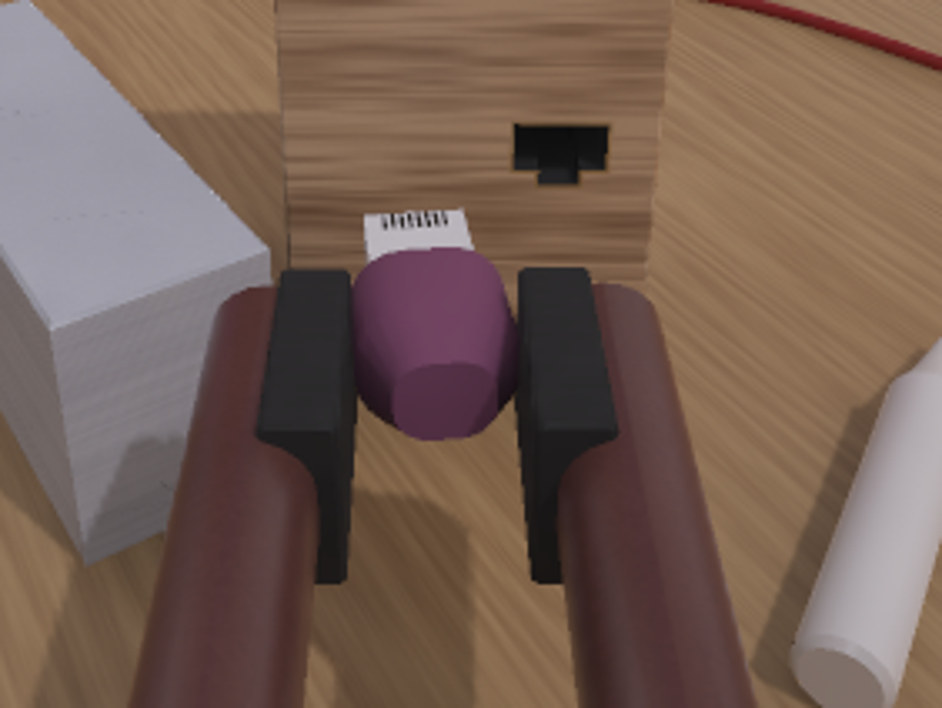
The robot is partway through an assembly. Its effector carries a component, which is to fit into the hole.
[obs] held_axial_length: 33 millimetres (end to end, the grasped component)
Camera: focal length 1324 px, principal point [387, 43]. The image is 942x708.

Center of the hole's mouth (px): [560, 147]
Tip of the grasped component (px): [413, 236]
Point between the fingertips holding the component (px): [435, 342]
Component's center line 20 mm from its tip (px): [431, 329]
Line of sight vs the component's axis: 28.9°
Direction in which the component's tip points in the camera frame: [-0.07, -0.34, 0.94]

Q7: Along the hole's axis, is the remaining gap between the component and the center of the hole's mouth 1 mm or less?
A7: No
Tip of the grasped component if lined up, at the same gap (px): [572, 215]
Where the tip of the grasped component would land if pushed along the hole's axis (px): [414, 167]

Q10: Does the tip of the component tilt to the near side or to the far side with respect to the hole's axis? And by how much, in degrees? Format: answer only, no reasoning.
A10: Far side, 6.2°

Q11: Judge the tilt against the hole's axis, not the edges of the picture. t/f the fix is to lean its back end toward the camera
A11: false

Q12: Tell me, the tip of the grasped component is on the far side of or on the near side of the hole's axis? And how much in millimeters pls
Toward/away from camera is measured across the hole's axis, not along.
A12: Far side, 1.3 mm

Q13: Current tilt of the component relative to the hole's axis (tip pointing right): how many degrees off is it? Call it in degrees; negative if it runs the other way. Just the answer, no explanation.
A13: -6.2

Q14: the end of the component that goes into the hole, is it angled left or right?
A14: left

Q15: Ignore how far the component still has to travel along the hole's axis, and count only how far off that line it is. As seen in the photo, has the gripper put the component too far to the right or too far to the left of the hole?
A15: It has put it too far to the left.
